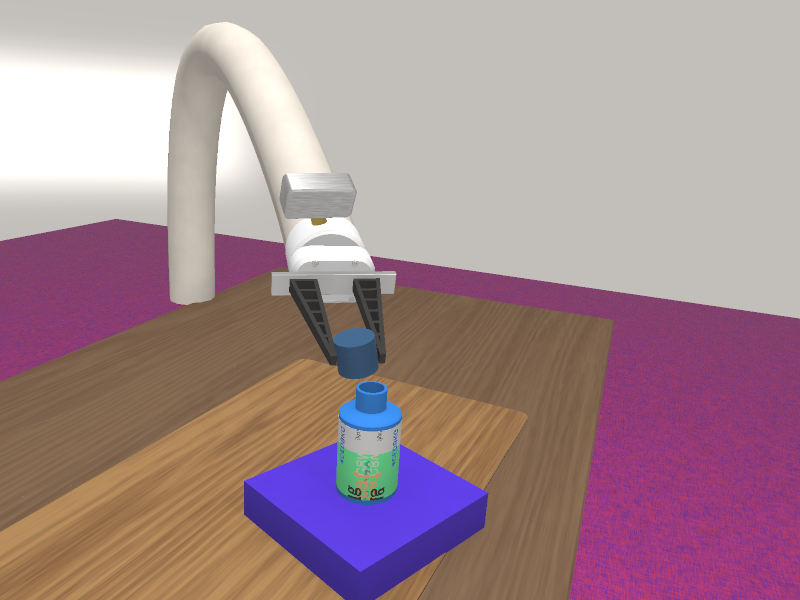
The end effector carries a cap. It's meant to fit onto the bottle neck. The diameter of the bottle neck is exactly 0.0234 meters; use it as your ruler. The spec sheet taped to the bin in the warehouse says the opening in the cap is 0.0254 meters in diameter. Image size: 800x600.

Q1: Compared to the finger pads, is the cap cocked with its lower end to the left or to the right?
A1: Right
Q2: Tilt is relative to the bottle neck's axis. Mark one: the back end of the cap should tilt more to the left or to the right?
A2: right
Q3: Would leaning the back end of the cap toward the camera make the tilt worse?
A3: Yes
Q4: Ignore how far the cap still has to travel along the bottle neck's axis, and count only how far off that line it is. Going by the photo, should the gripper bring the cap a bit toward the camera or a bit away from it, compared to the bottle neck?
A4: A bit away from the camera, 3.4 mm.
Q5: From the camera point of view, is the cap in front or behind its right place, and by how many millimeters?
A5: In front, 3.4 mm
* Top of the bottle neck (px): x=371, y=387
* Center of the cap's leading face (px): x=358, y=368
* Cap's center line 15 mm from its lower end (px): x=355, y=350
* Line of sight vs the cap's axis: 60.9°
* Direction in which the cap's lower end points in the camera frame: [0.10, 0.91, 0.40]
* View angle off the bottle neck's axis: 65.2°
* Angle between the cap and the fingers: 81.8°
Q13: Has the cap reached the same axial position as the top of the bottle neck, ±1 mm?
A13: No
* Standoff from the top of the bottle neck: 16.0 mm
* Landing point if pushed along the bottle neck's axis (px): x=357, y=388
